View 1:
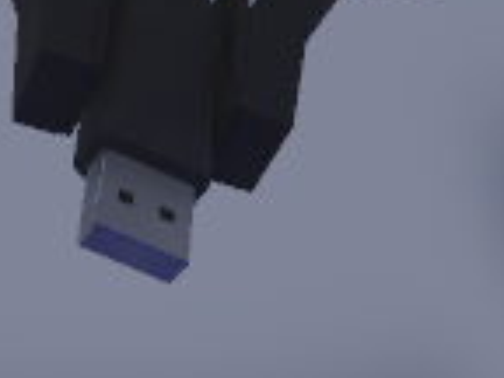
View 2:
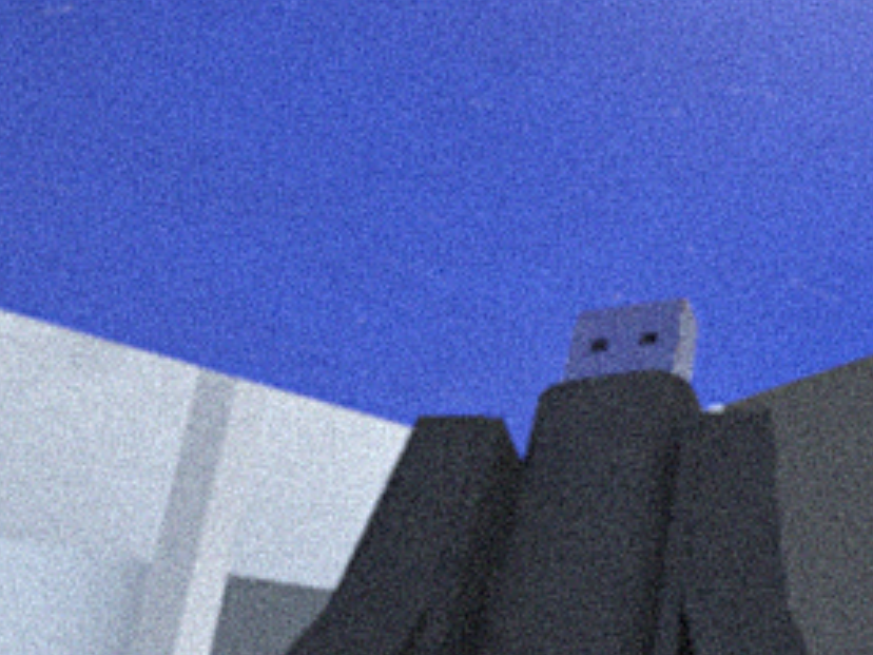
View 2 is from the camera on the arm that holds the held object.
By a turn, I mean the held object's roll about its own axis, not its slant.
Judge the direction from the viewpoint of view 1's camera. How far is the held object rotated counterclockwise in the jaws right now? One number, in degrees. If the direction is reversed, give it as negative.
-10

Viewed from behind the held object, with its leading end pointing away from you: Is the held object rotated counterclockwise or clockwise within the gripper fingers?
counterclockwise
